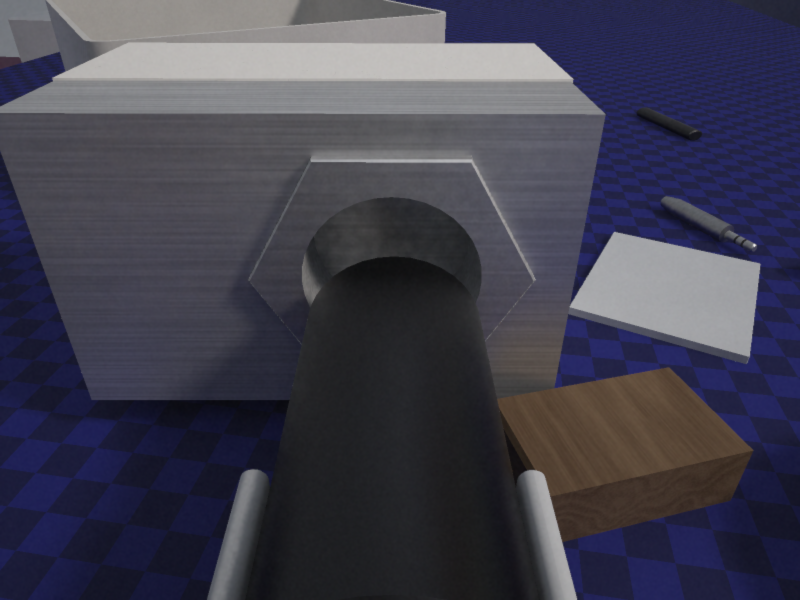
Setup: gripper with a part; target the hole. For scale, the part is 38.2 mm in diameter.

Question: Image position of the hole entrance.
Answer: (391,281)

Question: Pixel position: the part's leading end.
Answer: (394,333)

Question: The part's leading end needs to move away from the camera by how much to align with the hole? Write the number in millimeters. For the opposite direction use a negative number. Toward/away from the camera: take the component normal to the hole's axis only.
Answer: -11.1

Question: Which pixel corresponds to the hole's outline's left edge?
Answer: (302,280)

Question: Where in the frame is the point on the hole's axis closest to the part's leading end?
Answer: (391,289)

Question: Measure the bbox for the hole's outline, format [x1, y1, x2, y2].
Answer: [301, 198, 481, 351]

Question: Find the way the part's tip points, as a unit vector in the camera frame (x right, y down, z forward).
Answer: [-0.01, -0.54, 0.84]

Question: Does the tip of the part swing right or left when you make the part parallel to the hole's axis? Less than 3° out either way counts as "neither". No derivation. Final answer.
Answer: neither

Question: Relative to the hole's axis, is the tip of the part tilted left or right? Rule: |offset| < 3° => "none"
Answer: none

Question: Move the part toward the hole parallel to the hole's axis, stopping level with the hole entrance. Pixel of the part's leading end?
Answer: (394,323)

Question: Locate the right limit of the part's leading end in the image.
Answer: (480,333)
